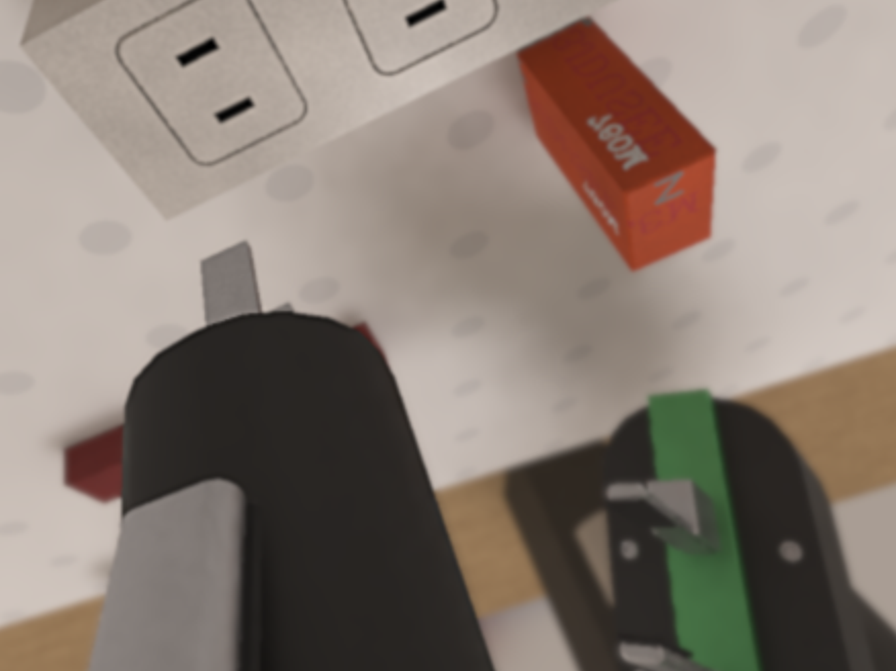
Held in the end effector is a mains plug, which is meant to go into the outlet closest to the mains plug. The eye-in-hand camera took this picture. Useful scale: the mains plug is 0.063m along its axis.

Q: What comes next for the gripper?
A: Shift the mains plug 5.3 mm towards the camera. Then push it straight in.
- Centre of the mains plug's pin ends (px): (248, 283)
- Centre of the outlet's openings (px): (216, 82)
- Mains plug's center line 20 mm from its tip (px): (269, 413)
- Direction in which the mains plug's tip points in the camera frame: [-0.18, -0.62, 0.76]
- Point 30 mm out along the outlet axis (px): (234, 187)
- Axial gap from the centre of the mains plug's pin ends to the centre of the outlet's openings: 43.5 mm
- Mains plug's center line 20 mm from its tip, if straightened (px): (270, 415)
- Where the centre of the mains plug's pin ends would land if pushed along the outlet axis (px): (220, 109)
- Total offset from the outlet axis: 5.3 mm
